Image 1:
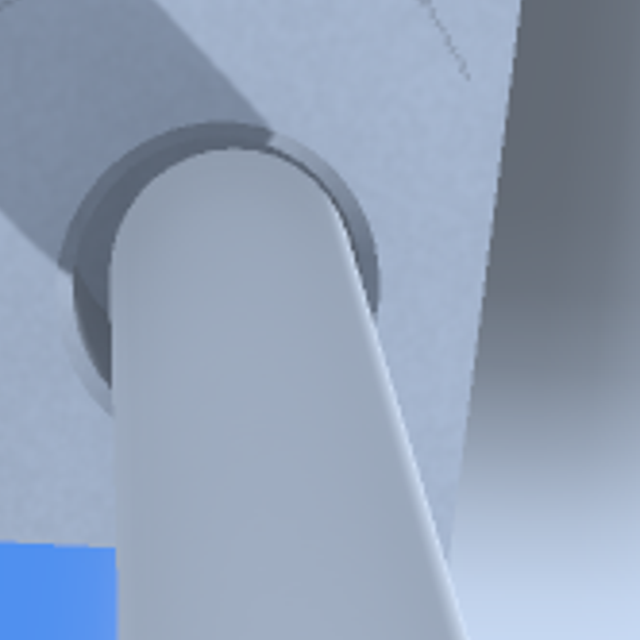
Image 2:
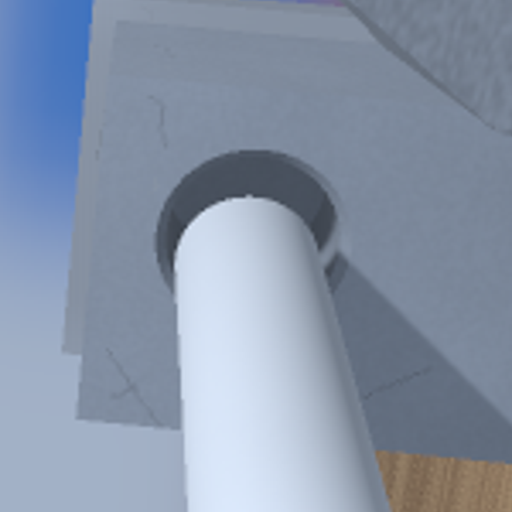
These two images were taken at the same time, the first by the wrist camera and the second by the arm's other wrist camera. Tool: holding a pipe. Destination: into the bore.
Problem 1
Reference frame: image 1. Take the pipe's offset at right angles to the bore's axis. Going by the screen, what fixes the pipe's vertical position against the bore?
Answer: Bring it lower
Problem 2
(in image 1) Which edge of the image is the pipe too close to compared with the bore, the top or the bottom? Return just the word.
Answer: top
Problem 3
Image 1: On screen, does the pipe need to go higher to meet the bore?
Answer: No
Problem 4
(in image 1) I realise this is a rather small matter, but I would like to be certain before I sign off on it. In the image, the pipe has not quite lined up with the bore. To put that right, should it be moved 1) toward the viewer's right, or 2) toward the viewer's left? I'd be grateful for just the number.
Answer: 2
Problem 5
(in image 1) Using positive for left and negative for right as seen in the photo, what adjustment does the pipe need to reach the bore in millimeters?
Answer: +0.6 mm
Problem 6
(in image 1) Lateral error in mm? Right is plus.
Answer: 0.6 mm
